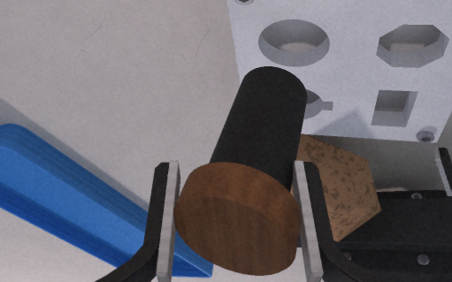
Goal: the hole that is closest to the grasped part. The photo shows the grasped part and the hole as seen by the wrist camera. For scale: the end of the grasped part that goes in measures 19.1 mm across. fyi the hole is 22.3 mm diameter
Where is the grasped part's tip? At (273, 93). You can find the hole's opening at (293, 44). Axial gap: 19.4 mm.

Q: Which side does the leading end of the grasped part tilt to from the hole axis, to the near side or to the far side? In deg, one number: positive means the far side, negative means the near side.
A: 13
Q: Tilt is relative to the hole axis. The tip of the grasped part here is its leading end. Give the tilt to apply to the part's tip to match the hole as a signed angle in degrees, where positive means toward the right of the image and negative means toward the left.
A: -8°
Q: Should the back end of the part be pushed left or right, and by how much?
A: Right, 8°
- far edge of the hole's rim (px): (291, 66)
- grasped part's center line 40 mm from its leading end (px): (236, 220)
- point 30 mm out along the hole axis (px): (290, 128)
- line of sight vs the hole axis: 48 degrees
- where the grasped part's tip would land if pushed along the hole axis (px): (276, 43)
